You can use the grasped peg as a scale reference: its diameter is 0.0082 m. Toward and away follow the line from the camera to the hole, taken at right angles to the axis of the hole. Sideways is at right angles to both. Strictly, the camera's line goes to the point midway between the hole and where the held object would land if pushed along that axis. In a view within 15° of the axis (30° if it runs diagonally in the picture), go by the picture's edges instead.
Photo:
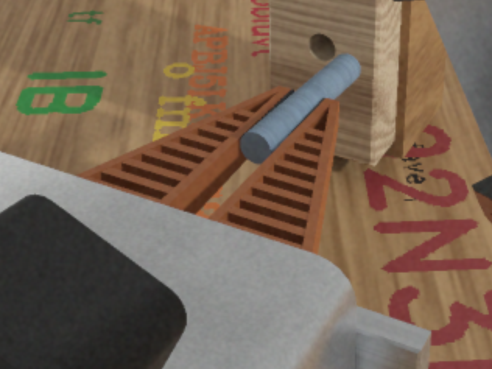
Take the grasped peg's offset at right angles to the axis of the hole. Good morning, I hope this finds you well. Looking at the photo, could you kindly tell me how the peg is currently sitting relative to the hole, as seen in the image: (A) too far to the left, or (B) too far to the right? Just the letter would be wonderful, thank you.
B

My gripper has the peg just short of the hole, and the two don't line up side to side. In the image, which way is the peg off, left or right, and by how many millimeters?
Right, 8.9 mm

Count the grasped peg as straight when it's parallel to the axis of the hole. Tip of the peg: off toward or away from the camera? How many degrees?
Away, 2°

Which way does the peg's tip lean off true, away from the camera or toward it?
Away

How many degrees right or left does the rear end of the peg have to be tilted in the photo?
3° right.
